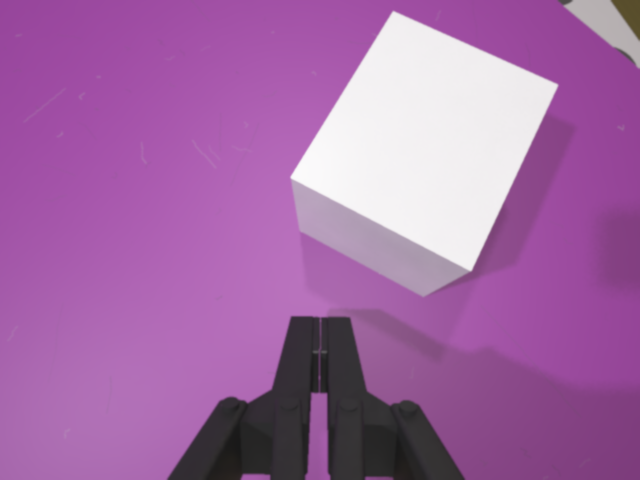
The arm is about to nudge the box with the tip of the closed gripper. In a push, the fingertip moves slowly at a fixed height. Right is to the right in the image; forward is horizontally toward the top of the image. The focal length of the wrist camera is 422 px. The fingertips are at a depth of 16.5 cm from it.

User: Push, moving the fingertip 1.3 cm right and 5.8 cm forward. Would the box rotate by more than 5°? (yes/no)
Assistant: yes

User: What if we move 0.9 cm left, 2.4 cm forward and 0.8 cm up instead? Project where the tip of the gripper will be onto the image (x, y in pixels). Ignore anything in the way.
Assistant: [296, 269]

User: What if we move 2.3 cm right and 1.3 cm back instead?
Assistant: [381, 370]
